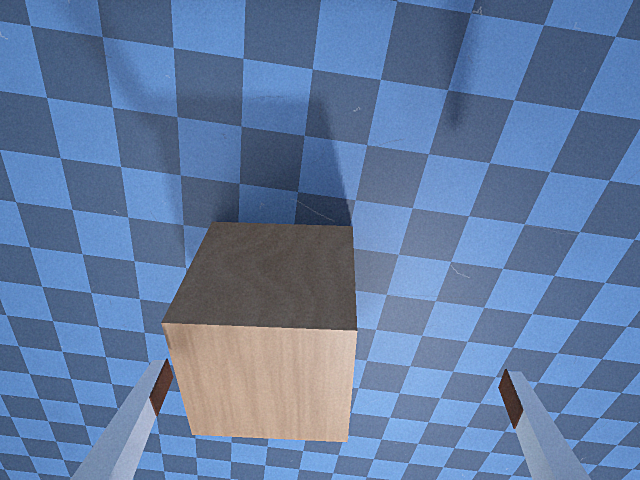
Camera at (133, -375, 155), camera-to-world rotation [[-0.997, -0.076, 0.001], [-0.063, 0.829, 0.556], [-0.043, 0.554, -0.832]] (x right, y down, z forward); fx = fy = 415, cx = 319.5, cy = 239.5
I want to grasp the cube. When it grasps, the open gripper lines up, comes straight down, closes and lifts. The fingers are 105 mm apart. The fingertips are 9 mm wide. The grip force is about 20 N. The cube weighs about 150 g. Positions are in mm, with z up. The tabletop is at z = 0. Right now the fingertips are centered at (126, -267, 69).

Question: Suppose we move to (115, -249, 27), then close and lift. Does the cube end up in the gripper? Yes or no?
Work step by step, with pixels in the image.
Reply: Open fingertips: (235, 317) and (482, 323)
Their height above the table: 27 mm
Way in: a finger hits the cube at (210, 379).
Answer: No
